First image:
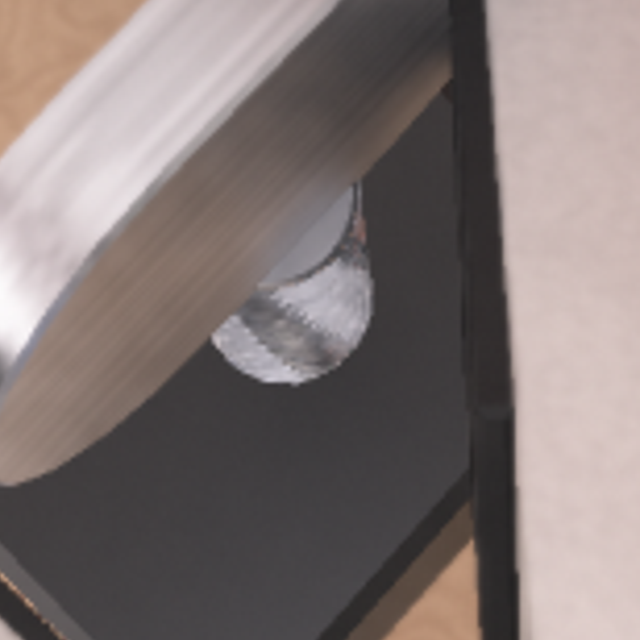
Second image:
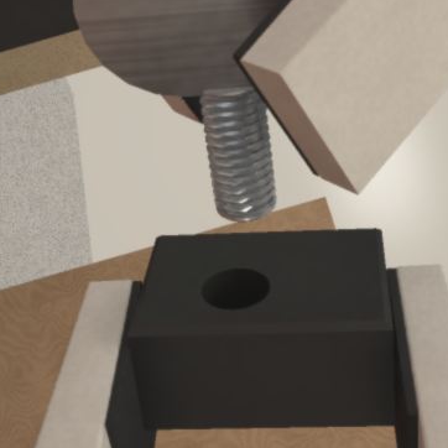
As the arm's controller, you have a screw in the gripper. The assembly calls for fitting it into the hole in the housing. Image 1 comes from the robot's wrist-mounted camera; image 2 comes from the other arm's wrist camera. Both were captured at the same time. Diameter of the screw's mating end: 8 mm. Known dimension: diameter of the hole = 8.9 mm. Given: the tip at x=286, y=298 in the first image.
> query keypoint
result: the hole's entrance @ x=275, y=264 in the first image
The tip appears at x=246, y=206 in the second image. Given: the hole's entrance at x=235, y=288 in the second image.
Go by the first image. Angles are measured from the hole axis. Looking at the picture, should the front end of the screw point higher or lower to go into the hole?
higher
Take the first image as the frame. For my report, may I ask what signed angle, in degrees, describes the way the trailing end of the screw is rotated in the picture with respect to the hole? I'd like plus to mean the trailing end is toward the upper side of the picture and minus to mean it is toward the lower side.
+2°
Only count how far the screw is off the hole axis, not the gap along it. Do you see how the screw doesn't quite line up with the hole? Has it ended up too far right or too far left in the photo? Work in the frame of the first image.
It's ended up too far right.
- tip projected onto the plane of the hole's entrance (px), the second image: x=253, y=272
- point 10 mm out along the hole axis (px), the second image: x=228, y=222
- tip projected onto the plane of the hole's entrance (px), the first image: x=297, y=342
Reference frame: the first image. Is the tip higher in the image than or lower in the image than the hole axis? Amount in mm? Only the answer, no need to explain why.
lower, 4 mm
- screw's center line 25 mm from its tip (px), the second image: x=222, y=21
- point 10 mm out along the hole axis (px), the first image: x=263, y=216
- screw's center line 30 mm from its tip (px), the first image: x=243, y=101
